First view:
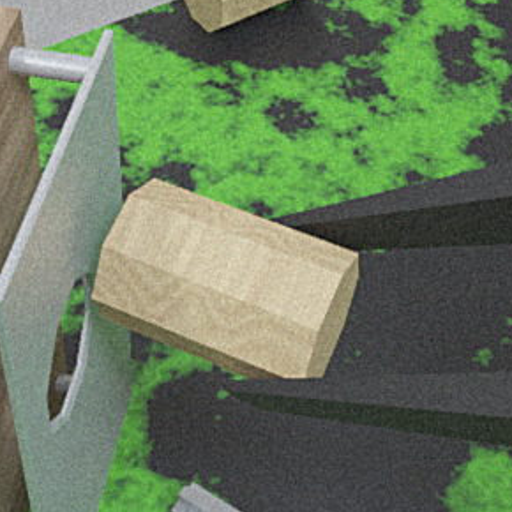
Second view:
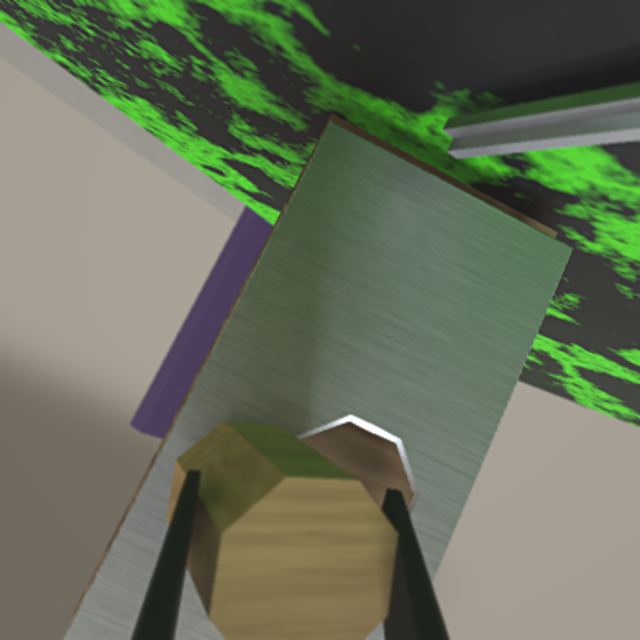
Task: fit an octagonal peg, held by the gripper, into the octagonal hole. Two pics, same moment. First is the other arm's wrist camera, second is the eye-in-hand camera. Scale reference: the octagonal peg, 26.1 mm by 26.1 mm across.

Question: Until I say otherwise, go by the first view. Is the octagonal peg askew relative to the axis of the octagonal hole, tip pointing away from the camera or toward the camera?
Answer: away
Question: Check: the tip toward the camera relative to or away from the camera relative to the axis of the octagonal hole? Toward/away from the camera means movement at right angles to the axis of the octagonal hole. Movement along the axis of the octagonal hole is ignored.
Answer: away
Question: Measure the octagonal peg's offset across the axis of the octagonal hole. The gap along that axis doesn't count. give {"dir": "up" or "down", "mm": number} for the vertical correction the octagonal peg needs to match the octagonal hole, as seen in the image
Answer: {"dir": "down", "mm": 20.4}
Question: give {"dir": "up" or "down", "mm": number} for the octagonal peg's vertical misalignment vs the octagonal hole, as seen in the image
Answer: {"dir": "up", "mm": 20.4}
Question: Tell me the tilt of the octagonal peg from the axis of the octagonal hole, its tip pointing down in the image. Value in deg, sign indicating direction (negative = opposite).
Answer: -12
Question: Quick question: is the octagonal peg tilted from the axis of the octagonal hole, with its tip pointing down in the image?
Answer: no
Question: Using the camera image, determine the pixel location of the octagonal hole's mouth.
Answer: [72, 350]
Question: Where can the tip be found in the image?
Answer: [128, 248]
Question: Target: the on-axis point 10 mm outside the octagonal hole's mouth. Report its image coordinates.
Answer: [124, 359]
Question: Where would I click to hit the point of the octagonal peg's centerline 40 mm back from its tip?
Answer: [324, 325]
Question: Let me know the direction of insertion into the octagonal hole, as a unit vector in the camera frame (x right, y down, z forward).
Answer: [-0.98, -0.15, 0.13]
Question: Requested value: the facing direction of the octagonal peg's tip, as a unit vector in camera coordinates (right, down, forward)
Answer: [-0.90, -0.32, 0.28]
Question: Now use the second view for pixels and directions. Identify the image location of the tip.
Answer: [240, 491]
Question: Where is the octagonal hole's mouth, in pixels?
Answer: [346, 492]
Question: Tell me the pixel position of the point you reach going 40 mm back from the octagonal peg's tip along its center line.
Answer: [306, 571]
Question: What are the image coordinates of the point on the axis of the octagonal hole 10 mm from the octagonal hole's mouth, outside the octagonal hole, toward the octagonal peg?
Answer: [353, 502]
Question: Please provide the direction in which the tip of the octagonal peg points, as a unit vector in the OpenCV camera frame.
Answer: [-0.39, 0.04, 0.92]
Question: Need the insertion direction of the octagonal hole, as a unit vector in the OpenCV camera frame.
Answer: [-0.18, 0.14, 0.97]
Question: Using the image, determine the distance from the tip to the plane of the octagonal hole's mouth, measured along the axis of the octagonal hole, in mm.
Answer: 5.9 mm
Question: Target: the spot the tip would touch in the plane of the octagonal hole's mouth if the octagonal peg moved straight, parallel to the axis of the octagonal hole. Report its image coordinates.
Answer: [240, 486]
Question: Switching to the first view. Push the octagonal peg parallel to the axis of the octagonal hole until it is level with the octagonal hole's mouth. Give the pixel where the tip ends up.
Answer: [98, 243]
